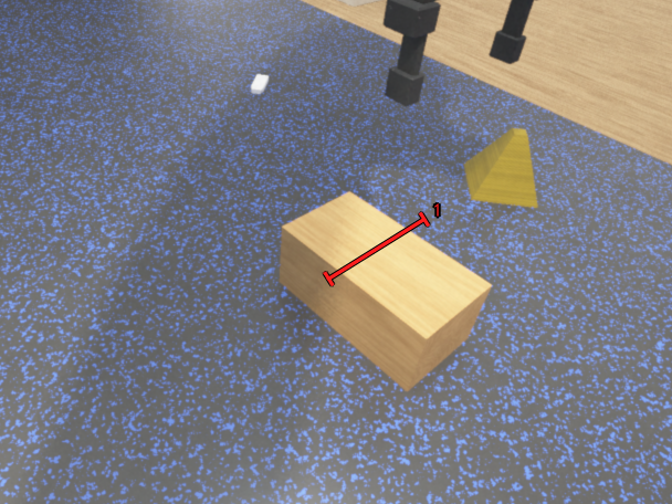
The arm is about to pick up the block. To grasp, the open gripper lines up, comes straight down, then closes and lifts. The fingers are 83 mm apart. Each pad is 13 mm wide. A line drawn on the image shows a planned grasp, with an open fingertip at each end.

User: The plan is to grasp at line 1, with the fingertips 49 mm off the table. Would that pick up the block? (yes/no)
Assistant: no
